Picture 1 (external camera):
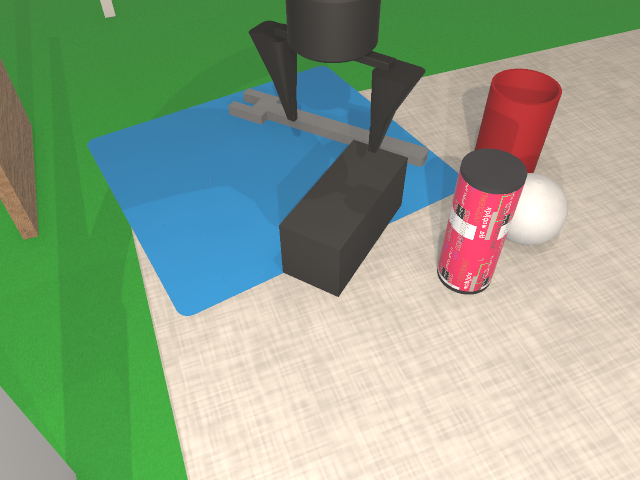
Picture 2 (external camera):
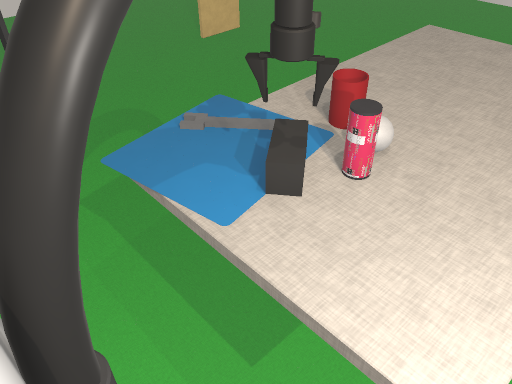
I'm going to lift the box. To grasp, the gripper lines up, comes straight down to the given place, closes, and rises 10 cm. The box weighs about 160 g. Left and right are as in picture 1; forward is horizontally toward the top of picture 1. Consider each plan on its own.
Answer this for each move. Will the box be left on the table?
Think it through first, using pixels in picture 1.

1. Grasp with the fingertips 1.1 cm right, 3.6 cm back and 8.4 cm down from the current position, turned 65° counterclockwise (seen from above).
Open fingertips: [309, 254] and [377, 223]
Their height above the table: 7.2 cm
Way in: clear.
Between the pads: nothing. They close 0.5 cm short of it.
Answer: Yes.

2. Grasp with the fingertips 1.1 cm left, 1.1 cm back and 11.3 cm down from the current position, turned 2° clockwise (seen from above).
Open fingertips: [289, 224] and [350, 256]
Their height above the table: 4.3 cm
Way in: clear.
The fingers overlap it by 2.3 cm from their tips.
Width at the pads: 6.3 cm
Once gripped, the pads press on it about 5° from head-on.
Weight: about 160 g
Center of mass: [346, 214], 5.3 cm horizontally from the middle of where it's gripped
The pads can hold that.
Answer: No.

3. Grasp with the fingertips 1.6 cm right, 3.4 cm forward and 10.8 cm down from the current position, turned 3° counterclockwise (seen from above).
Open fingertips: [315, 191] and [378, 216]
Their height above the table: 4.8 cm
Way in: clear.
The fingers overlap it by 1.9 cm from their tips.
Width at the pads: 6.2 cm
Once gripped, the pads press on it head-on.
Weight: about 160 g
Center of mass: [346, 214], 0.0 cm horizontally from the middle of where it's gripped
The pads can hold that.
Answer: No.

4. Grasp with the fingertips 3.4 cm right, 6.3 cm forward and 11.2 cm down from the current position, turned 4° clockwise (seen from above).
Open fingertips: [334, 174] and [391, 201]
Their height above the table: 4.4 cm
Way in: clear.
The fingers overlap it by 2.3 cm from their tips.
Width at the pads: 6.3 cm
Once gripped, the pads press on it about 5° from head-on.
Weight: about 160 g
Center of mass: [346, 214], 3.3 cm horizontally from the middle of where it's gripped
The pads can hold that.
Answer: No.

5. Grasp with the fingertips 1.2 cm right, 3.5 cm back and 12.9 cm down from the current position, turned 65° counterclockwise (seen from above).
Open fingertips: [310, 286] and [374, 256]
Their height above the table: 2.7 cm
Way in: clear.
The fingers overlap it by 4.0 cm from their tips.
They meet a corner or a slope.
That's too steep for friction to hold.
Answer: Yes.

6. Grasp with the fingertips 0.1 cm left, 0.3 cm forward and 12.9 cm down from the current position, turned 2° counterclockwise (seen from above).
Open fingertips: [298, 227] and [360, 254]
Their height above the table: 2.7 cm
Way in: clear.
The fingers overlap it by 4.0 cm from their tips.
Width at the pads: 6.2 cm
Once gripped, the pads press on it head-on.
Weight: about 160 g
Center of mass: [346, 214], 3.6 cm horizontally from the middle of where it's gripped
The pads can hold that.
Answer: No.

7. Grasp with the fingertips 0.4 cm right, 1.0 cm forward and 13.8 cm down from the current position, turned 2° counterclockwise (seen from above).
Open fingertips: [304, 229] and [364, 256]
Their height above the table: 1.8 cm
Way in: clear.
The fingers overlap it by 4.9 cm from their tips.
Width at the pads: 6.2 cm
Once gripped, the pads press on it head-on.
Weight: about 160 g
Center of mass: [346, 214], 2.8 cm horizontally from the middle of where it's gripped
The pads can hold that.
Answer: No.

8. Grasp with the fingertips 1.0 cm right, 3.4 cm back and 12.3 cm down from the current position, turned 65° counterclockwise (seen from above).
Open fingertips: [309, 280] and [373, 250]
Their height above the table: 3.3 cm
Way in: clear.
The fingers overlap it by 3.4 cm from their tips.
They meet a corner or a slope.
That's too steep for friction to hold.
Answer: Yes.
